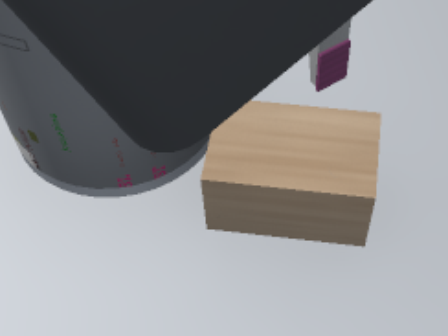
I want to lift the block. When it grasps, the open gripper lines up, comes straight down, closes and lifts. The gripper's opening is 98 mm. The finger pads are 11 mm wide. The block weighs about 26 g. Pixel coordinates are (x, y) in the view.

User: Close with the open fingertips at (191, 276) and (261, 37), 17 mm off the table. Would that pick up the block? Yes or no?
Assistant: Yes
